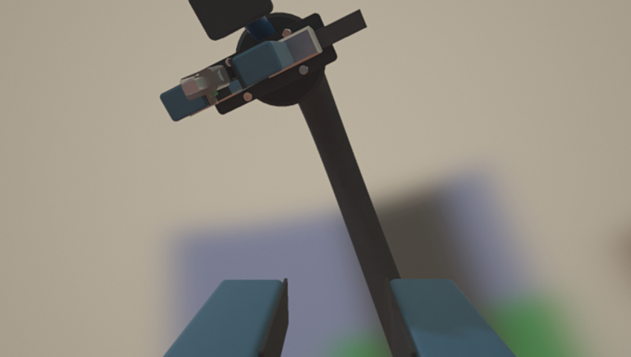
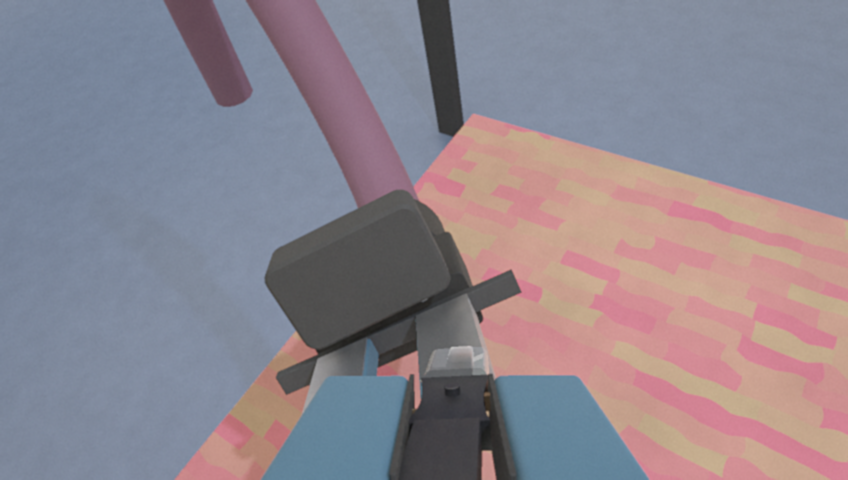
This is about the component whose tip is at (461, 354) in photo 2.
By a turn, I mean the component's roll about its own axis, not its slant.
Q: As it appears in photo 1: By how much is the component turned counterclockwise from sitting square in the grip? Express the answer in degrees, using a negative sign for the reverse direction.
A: -4
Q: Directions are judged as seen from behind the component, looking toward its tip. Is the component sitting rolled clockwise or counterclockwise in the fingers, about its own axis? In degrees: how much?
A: counterclockwise, 4°
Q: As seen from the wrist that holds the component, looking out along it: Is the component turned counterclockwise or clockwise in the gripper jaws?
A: counterclockwise
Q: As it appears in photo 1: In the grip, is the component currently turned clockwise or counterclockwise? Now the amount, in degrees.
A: clockwise, 4°
